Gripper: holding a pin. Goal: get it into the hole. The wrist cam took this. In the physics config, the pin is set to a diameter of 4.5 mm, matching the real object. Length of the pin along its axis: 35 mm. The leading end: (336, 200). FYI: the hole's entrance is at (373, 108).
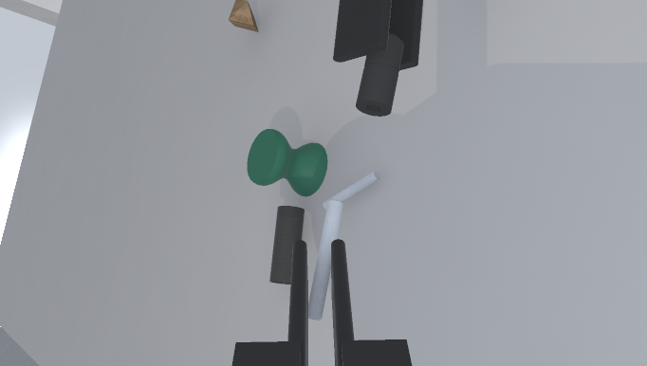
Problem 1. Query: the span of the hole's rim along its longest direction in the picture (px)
16

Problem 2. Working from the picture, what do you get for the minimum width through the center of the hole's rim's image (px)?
6

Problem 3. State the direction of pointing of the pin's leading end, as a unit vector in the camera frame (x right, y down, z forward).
[0.20, -0.92, 0.33]

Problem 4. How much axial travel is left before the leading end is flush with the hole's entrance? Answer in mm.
28.3 mm

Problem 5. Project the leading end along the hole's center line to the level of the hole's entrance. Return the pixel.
(354, 115)

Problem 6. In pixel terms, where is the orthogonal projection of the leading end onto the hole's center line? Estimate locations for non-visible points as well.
(354, 197)

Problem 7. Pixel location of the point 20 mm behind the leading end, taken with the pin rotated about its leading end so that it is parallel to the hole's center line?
(321, 266)

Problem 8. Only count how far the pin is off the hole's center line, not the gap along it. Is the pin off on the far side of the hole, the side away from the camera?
Yes

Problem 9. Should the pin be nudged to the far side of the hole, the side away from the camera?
No

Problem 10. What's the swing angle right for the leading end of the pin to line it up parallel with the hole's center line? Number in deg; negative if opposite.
2

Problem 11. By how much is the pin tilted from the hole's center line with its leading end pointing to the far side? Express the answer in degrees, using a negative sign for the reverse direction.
1
